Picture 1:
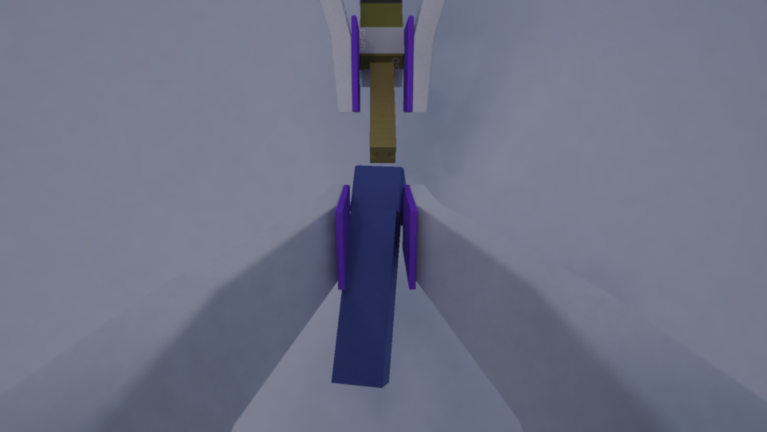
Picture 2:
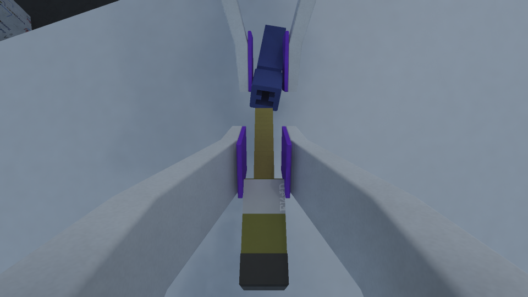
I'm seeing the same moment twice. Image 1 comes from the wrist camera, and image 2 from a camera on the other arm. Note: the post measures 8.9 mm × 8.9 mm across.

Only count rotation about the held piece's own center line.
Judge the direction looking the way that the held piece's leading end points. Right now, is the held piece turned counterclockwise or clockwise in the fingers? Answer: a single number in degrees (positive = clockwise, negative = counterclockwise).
-7
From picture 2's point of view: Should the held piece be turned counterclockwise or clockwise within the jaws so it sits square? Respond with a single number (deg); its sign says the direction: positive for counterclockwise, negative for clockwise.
7
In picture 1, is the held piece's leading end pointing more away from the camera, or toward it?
away
